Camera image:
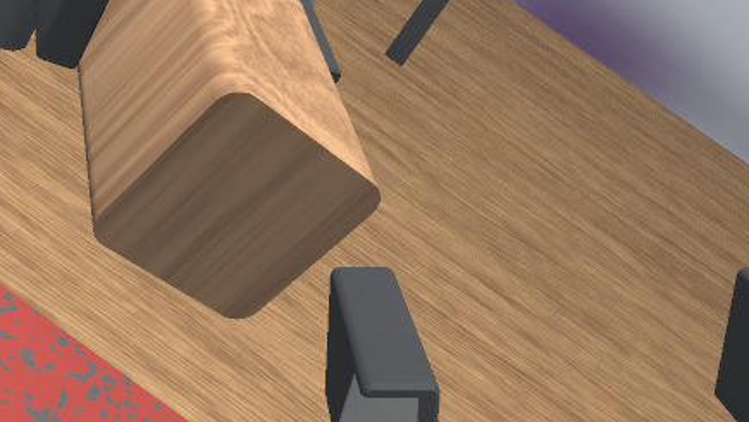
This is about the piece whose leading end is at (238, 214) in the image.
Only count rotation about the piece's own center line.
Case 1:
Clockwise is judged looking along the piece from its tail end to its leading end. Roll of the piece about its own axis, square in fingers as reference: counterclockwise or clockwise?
counterclockwise
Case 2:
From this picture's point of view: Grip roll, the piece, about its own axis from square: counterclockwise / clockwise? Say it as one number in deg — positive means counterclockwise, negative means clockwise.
-16
